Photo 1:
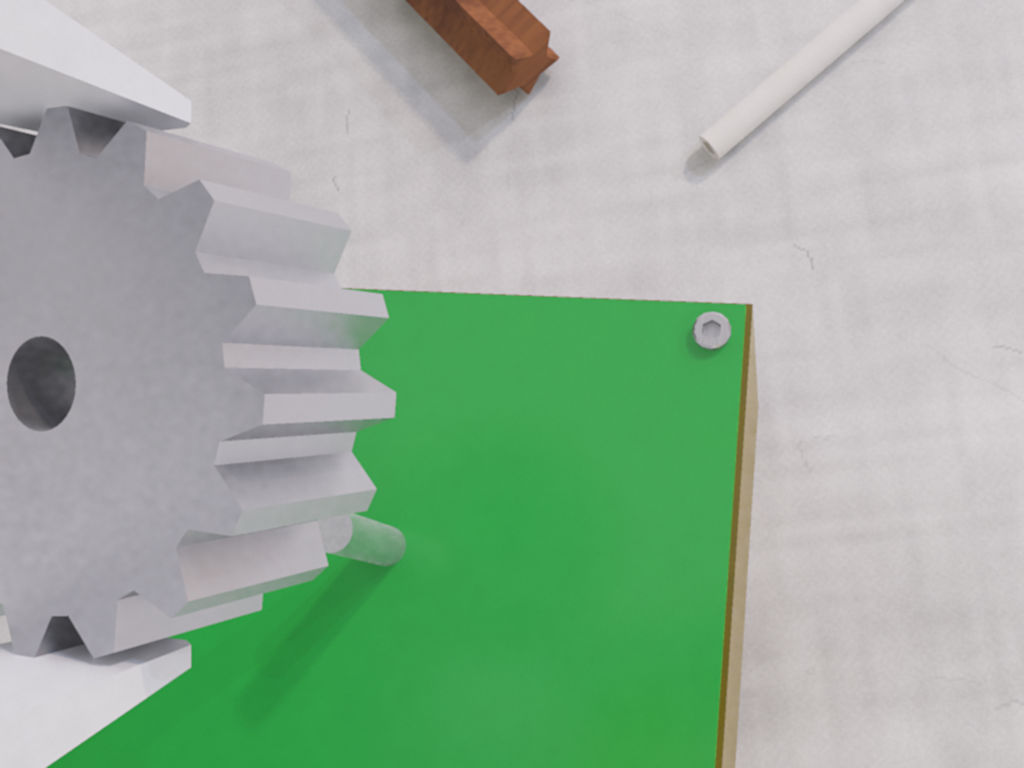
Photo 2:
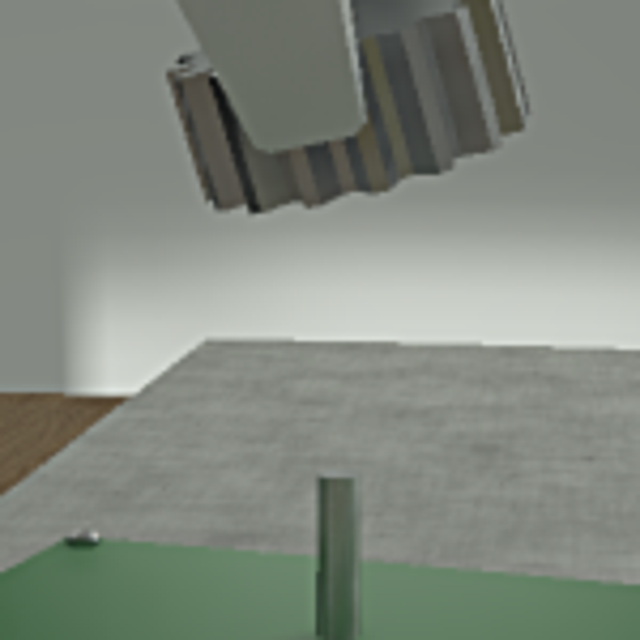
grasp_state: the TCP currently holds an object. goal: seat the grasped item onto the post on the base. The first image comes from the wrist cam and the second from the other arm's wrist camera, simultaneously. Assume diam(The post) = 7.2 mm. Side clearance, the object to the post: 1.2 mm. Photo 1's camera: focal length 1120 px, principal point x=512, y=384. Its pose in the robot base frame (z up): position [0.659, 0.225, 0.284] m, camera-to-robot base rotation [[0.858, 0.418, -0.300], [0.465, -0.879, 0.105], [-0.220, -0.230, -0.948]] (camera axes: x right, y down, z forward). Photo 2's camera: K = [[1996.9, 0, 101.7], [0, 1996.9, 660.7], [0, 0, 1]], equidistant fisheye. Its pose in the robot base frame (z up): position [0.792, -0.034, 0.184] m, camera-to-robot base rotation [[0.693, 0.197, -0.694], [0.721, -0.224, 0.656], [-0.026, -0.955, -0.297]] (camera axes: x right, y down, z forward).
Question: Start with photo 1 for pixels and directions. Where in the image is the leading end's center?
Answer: x=195, y=383
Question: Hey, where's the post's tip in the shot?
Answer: x=331, y=530
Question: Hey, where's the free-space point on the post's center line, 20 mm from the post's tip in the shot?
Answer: x=278, y=515
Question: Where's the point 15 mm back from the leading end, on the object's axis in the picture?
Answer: x=97, y=383
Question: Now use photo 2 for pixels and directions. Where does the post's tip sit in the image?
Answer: x=339, y=473
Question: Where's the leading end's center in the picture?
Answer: x=367, y=155
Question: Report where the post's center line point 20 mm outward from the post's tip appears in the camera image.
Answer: x=339, y=351
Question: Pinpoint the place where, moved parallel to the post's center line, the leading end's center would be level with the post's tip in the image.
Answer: x=368, y=460
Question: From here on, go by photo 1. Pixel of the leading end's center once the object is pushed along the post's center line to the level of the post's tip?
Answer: x=349, y=456
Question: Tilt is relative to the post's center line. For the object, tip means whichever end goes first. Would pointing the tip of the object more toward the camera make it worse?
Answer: Yes
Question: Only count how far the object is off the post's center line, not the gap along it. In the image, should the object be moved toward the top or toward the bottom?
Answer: Bottom
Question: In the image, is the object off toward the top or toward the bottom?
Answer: Top
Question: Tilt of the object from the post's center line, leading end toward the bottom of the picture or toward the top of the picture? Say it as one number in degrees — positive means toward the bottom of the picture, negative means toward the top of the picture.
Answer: -16
